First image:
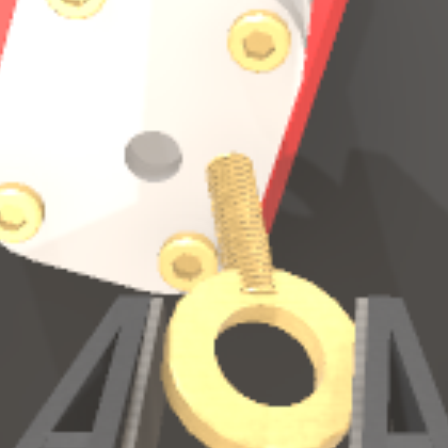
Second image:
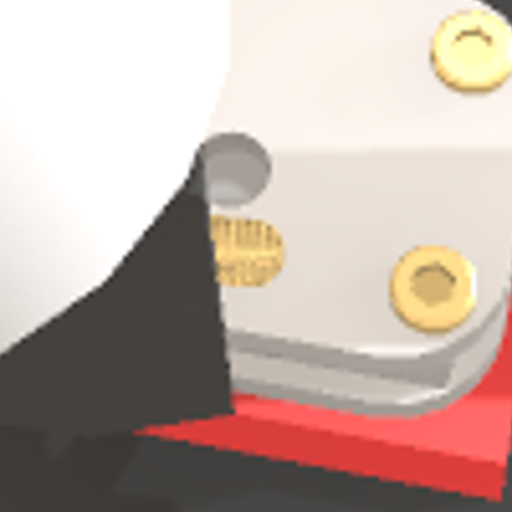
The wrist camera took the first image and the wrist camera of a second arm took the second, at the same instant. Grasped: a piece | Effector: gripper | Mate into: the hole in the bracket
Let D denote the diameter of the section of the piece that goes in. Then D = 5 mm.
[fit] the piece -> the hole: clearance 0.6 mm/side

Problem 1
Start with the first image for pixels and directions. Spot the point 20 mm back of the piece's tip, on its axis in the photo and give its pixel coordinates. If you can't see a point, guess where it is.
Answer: x=260, y=334

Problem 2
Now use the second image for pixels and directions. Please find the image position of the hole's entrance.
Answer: x=230, y=169

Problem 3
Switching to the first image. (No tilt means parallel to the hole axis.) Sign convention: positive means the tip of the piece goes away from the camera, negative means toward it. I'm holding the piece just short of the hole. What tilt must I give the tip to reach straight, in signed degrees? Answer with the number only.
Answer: 23.3

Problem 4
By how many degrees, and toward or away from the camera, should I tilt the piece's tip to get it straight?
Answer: 23.3 degrees, away from the camera.

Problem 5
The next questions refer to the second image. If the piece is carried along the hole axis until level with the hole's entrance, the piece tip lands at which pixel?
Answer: x=258, y=271

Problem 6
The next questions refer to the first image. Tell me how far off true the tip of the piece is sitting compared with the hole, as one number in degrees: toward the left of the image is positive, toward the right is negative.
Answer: 19.2°

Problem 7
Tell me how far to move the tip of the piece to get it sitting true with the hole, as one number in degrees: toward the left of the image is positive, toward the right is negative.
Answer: -19.2°

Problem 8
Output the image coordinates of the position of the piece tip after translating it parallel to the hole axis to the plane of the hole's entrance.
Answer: x=232, y=147

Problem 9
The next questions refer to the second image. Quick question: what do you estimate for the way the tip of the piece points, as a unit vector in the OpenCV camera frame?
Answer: [0.48, 0.17, 0.86]

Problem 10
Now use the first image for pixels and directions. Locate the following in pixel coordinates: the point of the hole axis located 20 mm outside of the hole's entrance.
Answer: x=124, y=256

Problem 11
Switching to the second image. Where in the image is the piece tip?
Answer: x=256, y=253

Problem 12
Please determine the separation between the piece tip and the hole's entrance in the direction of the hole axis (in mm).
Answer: 4.0

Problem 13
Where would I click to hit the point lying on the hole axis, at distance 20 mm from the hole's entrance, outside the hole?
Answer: x=220, y=65

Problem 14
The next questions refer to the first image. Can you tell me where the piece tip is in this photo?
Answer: x=228, y=165

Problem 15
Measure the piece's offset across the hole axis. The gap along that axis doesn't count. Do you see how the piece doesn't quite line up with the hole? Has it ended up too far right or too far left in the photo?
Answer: It's ended up too far right.

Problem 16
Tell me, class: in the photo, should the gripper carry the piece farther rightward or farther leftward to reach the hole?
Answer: It should carry it farther leftward.

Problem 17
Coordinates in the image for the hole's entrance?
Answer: x=153, y=156

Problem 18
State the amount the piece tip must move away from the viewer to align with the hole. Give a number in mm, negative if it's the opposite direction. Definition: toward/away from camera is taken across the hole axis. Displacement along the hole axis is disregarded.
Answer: 3.1

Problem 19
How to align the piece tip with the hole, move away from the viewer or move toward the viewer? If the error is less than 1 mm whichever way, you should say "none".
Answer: away
